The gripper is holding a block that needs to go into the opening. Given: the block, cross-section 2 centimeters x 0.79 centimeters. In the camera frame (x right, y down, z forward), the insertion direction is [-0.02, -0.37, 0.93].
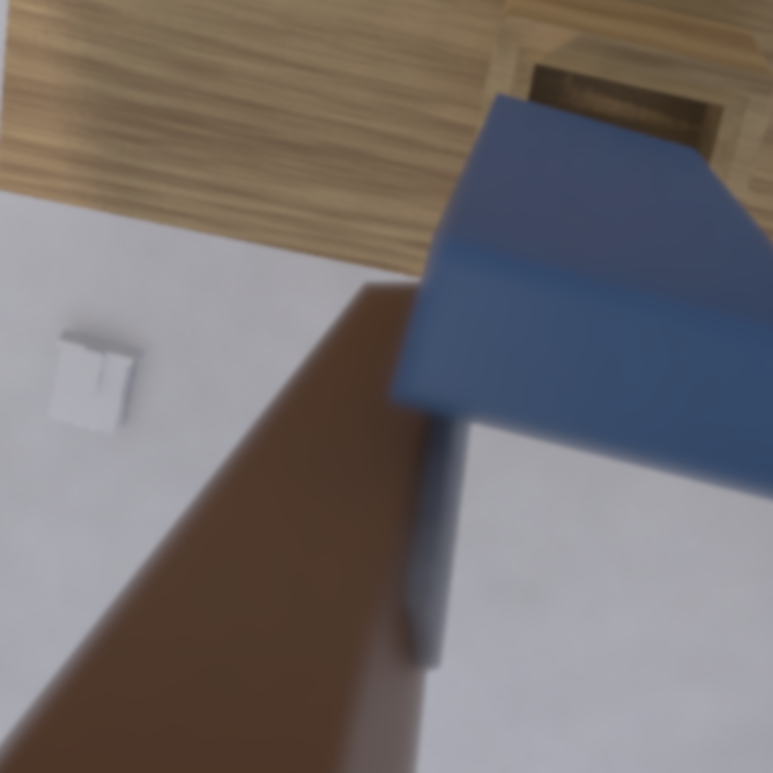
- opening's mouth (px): [621, 128]
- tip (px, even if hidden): [585, 158]
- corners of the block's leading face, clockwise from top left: [503, 101], [684, 153], [665, 214], [486, 164]
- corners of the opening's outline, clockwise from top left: [534, 67], [726, 110], [706, 187], [517, 145]
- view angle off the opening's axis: 15°
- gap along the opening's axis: 11.5 mm
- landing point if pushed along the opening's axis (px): [586, 127]
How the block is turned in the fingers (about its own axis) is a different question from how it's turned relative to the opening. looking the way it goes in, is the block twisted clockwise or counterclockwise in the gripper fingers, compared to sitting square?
clockwise
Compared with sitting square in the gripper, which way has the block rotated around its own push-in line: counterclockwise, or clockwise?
It has rotated clockwise, by 16 degrees.
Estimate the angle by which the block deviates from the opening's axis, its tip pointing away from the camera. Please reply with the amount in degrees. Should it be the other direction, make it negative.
+9
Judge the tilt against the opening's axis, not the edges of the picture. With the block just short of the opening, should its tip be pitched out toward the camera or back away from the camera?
Out toward the camera
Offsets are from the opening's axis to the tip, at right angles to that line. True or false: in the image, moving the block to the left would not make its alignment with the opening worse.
False
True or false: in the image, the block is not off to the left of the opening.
False
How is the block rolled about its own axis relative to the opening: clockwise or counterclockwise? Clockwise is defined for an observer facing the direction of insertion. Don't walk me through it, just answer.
clockwise
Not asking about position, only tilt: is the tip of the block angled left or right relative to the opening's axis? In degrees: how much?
left, 2°
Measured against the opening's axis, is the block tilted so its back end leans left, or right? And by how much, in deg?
right, 2°
